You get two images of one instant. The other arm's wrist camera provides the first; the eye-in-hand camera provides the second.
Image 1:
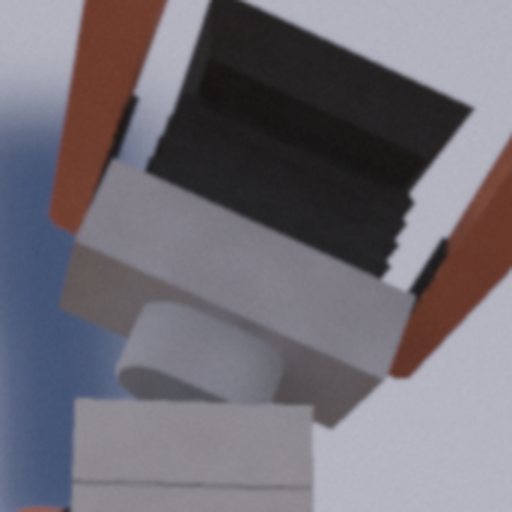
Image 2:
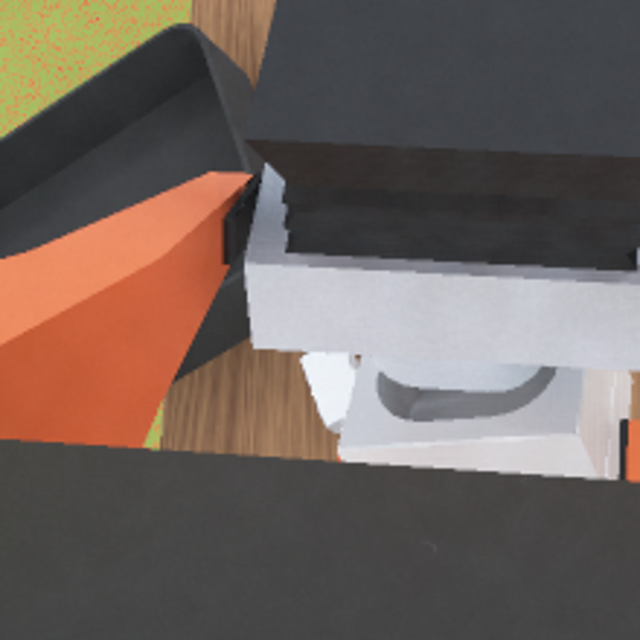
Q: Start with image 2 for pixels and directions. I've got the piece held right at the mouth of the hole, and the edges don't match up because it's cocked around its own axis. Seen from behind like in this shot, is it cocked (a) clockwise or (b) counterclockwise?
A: b
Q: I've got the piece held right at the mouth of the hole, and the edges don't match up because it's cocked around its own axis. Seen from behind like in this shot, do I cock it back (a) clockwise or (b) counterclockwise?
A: a
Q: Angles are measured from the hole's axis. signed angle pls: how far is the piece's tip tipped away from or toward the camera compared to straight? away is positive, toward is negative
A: +8°
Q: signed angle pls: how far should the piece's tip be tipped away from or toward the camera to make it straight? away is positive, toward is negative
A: -8°
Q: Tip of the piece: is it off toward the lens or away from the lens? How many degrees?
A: Away from the lens, 8°
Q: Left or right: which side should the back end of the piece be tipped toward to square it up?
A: Left
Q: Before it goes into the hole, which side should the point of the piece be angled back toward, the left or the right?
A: It should be angled back toward the right.
